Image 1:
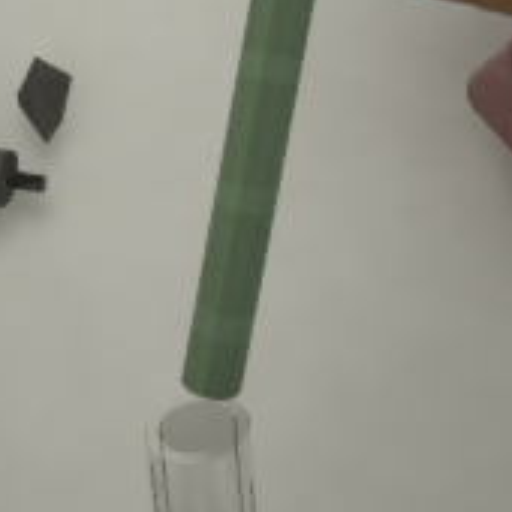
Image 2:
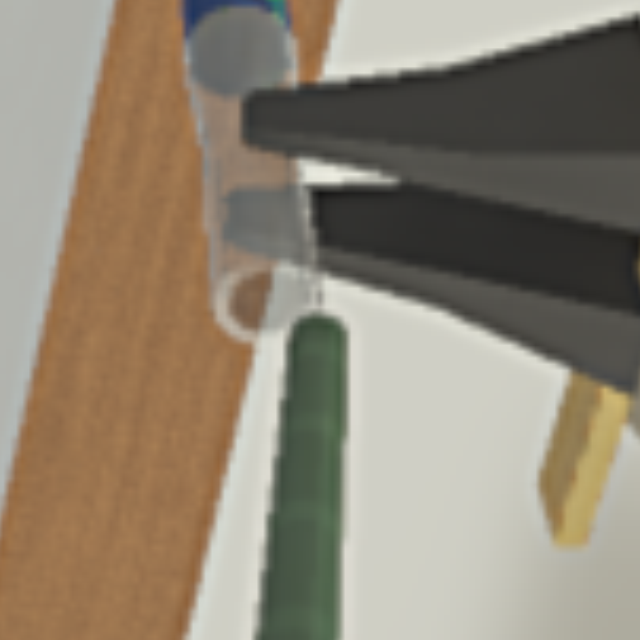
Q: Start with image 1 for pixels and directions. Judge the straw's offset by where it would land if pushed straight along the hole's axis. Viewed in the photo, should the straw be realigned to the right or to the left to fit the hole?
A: Left
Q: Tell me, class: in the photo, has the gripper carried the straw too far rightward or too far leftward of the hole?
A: It has carried it too far rightward.
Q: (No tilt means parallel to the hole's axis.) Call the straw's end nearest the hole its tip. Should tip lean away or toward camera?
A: away
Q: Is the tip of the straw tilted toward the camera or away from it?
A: toward
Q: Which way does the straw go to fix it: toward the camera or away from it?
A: Away from the camera, 5.6 mm.
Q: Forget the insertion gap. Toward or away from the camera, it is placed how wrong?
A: Too much toward the camera
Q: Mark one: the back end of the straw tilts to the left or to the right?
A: right
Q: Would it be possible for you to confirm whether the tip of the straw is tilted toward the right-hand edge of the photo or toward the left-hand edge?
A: It is tilted toward the left-hand edge.
